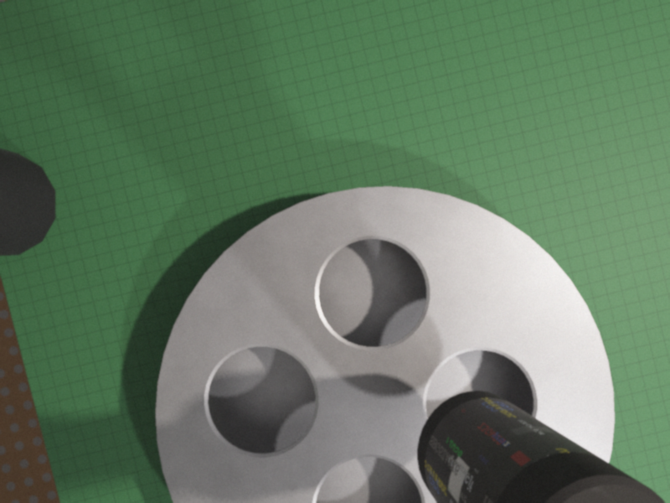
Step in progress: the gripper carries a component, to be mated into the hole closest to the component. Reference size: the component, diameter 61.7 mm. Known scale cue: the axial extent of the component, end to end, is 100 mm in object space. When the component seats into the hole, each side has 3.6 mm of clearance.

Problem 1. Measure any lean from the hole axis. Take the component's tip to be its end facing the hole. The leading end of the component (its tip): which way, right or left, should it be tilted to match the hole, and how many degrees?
Right, 8°

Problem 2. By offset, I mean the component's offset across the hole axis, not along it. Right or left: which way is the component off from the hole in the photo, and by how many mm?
Left, 20.3 mm

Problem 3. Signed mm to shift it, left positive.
-20.3 mm

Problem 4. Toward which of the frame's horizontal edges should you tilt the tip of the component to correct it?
Toward the top edge

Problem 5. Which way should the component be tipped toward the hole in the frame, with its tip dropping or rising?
rising

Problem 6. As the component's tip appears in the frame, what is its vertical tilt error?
Tip tilted down

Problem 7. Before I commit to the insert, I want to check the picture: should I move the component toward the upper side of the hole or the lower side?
Move it toward the upper side in the picture.

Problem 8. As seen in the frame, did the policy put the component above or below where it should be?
Below
